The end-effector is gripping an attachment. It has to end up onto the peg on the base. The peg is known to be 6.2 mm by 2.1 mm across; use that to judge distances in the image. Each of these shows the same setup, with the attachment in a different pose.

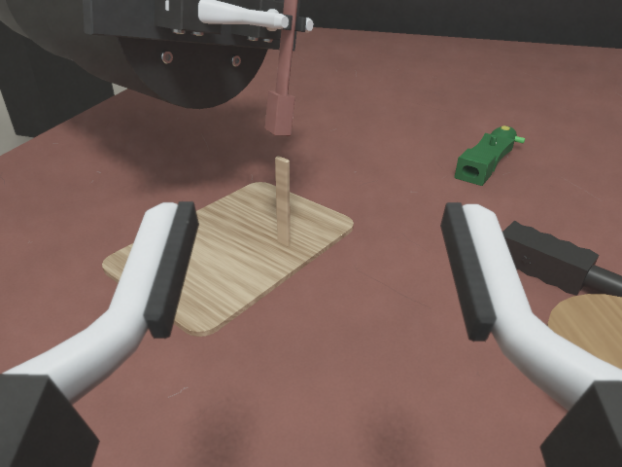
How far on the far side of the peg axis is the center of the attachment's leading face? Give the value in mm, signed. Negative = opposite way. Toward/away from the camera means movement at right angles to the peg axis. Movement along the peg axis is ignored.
+0.3
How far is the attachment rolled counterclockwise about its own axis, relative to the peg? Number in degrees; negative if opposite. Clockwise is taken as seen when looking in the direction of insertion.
-27.1
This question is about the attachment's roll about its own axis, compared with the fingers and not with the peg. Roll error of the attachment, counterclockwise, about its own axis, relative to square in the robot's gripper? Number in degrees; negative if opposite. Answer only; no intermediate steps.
-23.0
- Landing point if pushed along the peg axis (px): x=278, y=158
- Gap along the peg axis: 10.2 mm

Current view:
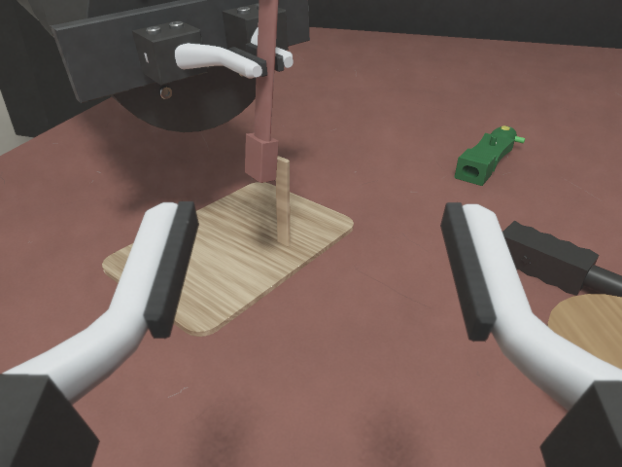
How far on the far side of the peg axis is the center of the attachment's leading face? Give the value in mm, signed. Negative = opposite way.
-18.1
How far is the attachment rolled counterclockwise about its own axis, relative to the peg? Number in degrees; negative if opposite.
-13.9
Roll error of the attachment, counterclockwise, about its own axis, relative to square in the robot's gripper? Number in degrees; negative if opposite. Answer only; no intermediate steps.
+0.3
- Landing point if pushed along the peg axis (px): x=260, y=181
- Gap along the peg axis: 1.8 mm

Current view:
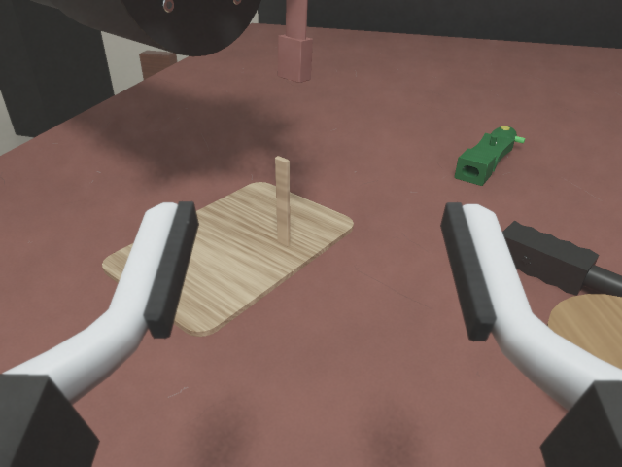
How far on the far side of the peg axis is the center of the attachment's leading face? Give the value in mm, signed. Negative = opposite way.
+6.6
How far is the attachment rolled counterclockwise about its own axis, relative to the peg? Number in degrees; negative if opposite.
0.0
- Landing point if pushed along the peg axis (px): x=294, y=150
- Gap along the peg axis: 28.2 mm

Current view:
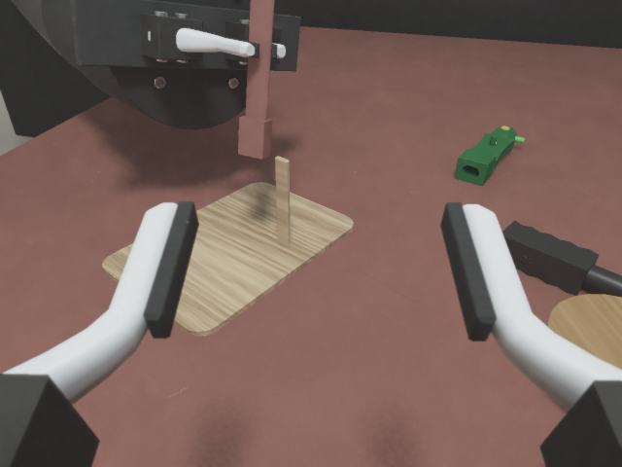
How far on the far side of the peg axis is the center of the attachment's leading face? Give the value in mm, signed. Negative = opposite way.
-0.1
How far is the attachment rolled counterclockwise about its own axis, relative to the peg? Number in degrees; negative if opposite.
+14.6
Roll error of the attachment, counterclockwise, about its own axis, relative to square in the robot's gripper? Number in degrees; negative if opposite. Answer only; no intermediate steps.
+28.0
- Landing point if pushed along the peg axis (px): x=254, y=159
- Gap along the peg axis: 1.4 mm

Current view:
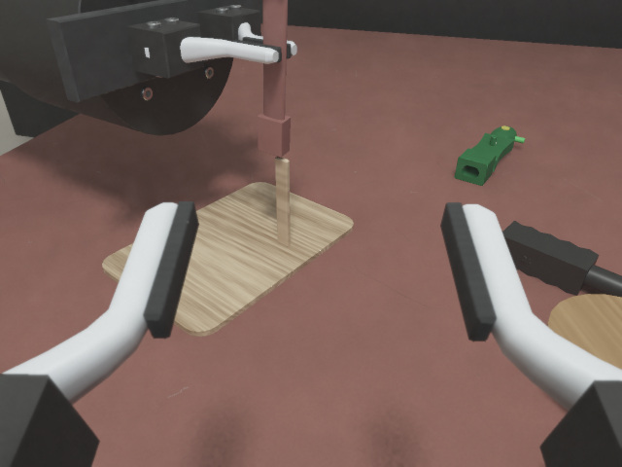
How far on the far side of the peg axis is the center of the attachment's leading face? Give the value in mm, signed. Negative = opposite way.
+2.0
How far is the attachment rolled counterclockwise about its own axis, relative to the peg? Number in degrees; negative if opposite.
+11.5
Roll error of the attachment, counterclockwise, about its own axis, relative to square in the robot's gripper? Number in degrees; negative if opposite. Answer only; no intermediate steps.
+4.4
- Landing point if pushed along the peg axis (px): x=273, y=156
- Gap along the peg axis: 2.2 mm

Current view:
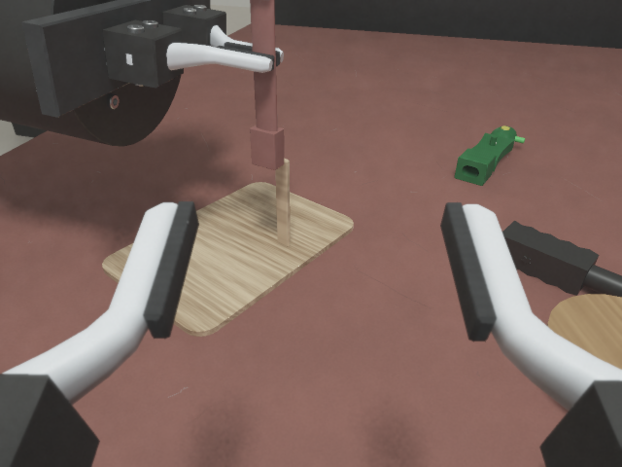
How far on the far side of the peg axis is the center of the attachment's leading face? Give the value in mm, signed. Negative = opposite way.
-5.3
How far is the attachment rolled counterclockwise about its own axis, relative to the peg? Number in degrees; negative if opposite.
+9.2
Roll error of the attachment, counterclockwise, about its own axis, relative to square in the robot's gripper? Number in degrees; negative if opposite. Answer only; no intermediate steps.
-14.2
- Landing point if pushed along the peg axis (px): x=268, y=164
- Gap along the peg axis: 0.2 mm

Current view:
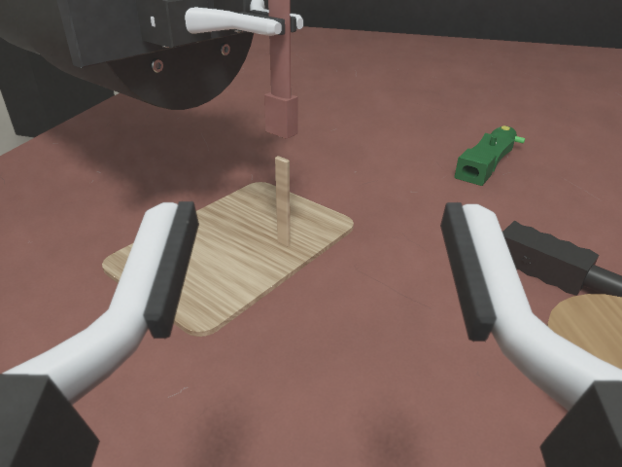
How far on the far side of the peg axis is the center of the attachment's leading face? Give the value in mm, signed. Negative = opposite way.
0.0
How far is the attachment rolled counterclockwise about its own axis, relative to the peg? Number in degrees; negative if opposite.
0.0
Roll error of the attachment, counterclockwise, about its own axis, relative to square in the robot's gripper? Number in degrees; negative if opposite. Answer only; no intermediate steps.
0.0
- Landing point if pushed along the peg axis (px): x=282, y=158
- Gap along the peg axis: 10.1 mm

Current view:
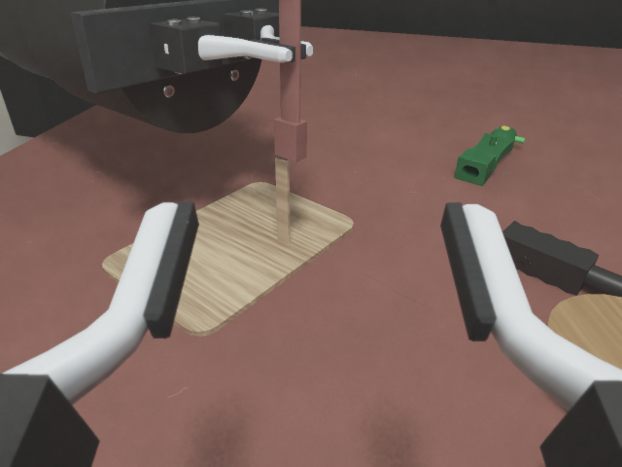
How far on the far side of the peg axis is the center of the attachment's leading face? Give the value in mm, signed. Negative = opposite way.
-2.6
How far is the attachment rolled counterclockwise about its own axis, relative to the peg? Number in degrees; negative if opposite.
0.0
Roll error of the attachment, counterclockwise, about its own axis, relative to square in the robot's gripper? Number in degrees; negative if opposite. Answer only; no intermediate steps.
0.0
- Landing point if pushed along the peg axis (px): x=290, y=161
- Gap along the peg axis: 1.9 mm
